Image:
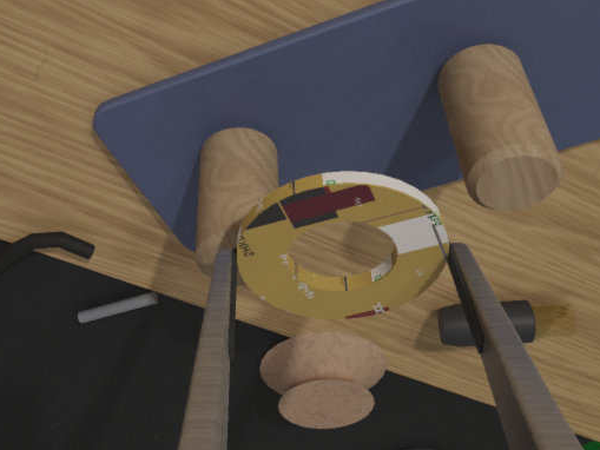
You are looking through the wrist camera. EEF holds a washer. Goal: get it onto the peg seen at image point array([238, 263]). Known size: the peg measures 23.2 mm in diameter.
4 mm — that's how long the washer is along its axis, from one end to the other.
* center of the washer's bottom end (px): [340, 243]
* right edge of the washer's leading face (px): [445, 239]
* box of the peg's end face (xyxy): [202, 240, 274, 285]
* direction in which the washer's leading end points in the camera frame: [0.00, -0.67, 0.74]
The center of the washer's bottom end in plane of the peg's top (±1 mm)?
no
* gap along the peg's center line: 10 mm
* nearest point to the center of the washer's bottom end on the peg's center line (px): [238, 293]
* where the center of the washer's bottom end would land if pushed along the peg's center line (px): [337, 213]
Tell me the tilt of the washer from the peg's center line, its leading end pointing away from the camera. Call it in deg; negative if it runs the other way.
0
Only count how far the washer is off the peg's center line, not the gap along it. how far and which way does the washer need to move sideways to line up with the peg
26 mm left
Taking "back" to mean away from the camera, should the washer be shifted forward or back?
back
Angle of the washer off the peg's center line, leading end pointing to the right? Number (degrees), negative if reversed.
1
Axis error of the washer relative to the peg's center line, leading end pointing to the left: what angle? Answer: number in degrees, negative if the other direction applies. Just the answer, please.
-1
